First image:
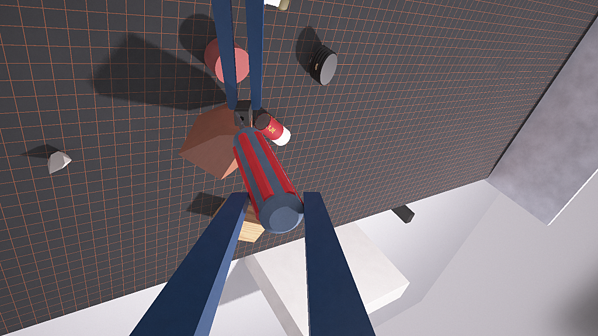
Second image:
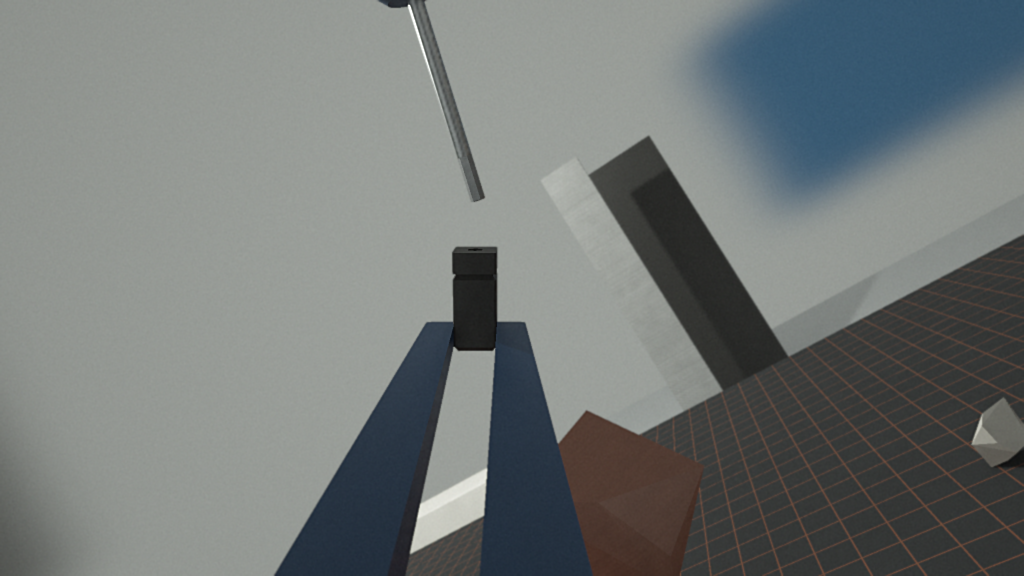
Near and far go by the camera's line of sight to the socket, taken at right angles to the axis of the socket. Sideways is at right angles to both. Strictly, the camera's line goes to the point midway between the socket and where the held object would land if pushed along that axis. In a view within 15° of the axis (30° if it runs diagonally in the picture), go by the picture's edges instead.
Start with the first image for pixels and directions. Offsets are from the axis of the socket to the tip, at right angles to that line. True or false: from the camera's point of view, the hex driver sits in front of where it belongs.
True
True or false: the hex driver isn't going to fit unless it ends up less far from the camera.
False
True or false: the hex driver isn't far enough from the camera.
True
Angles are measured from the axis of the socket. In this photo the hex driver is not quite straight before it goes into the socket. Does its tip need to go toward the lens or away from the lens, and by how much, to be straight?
Toward the lens, 8.5°
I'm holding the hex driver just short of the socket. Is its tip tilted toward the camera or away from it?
Away from the camera.
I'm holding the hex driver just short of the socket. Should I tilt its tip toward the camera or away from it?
Toward the camera.
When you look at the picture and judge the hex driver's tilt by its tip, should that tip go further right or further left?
The tip should go further right.
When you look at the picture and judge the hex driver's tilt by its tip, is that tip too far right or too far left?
The tip is too far left.
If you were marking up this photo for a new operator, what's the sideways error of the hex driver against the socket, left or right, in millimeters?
Left, 4.3 mm
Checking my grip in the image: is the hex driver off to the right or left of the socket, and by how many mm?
Left, 4.3 mm
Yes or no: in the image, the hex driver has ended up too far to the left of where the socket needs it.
Yes
